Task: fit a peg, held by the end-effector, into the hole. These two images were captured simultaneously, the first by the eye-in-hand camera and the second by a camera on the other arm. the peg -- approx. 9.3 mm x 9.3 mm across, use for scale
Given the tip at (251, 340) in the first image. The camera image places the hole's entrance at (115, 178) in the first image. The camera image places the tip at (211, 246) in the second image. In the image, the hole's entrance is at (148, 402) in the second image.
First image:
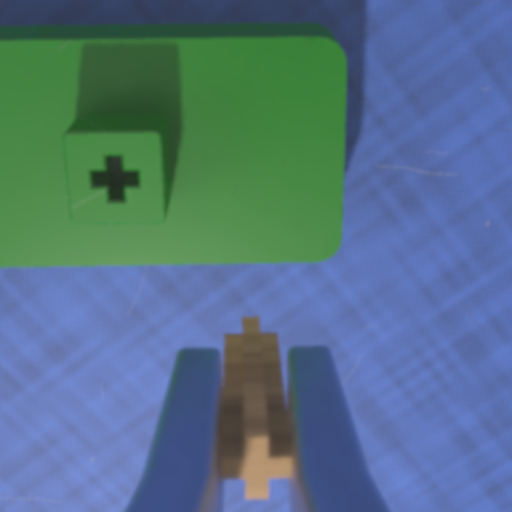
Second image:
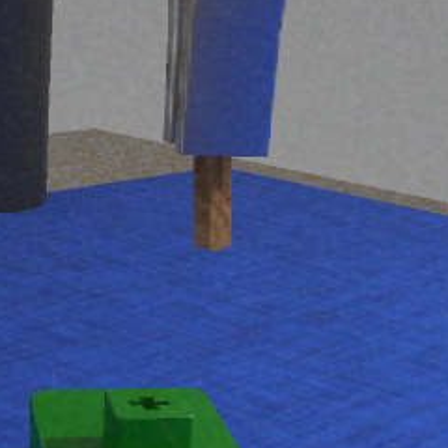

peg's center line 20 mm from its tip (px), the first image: (253, 394)
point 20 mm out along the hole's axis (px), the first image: (100, 212)
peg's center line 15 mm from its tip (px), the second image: (212, 188)
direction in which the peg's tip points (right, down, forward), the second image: [0.00, 0.93, 0.37]
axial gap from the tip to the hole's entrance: 32.6 mm
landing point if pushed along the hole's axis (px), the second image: (203, 365)
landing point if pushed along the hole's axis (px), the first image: (249, 267)

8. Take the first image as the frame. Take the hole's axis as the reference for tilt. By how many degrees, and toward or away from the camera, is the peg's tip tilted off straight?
4 degrees, away from the camera.

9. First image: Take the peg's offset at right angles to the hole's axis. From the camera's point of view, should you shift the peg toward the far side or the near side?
The near side

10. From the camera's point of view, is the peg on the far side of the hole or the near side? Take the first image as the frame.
The far side

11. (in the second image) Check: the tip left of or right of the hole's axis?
right
